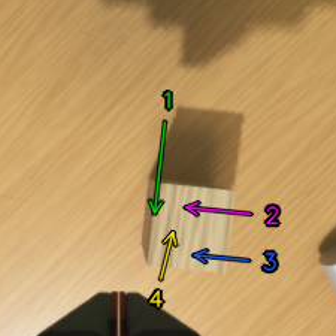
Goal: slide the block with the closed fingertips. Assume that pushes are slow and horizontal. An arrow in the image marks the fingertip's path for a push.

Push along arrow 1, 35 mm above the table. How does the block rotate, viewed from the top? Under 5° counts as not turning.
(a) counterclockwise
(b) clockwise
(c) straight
a
